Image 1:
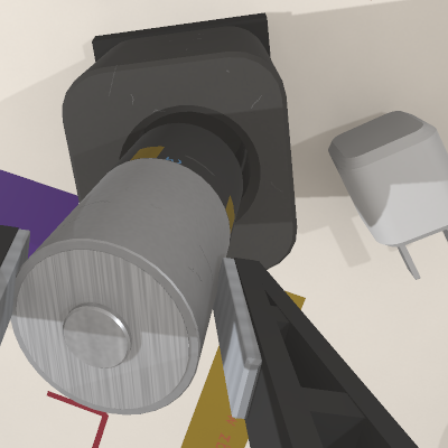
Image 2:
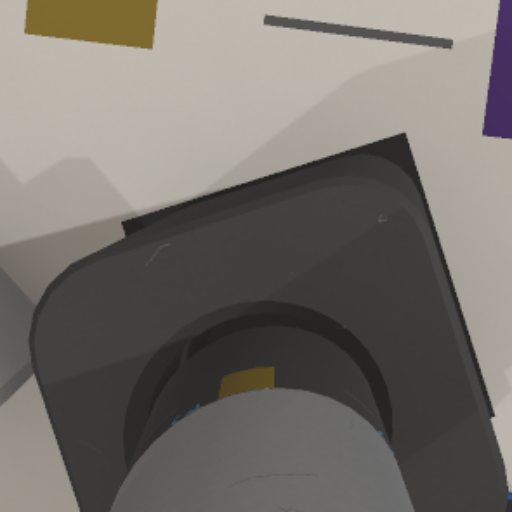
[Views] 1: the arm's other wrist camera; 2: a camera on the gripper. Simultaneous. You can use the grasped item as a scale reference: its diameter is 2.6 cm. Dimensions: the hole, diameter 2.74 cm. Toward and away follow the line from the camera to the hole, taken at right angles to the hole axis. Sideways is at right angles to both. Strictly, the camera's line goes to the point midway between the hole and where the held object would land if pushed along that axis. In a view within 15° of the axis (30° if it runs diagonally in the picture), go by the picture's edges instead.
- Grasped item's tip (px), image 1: [182, 179]
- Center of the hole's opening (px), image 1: [188, 173]
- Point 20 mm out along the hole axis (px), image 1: [182, 216]
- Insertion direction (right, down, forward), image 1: [0.13, -0.28, 0.95]
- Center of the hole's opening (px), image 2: [260, 431]
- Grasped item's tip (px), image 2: [265, 437]
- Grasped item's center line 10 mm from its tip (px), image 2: [264, 476]
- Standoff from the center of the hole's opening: 0.003 m
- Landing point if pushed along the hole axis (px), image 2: [269, 427]
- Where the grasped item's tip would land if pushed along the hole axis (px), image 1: [183, 174]
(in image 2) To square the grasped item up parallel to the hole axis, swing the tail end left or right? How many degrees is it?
8° left
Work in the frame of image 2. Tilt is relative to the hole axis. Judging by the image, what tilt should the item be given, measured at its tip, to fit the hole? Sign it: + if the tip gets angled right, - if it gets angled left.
8°
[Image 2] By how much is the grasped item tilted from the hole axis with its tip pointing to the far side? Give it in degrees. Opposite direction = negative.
+4
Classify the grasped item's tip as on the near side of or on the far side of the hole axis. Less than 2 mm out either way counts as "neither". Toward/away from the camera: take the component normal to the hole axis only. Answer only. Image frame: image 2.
neither
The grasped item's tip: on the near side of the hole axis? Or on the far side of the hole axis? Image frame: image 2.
Near side
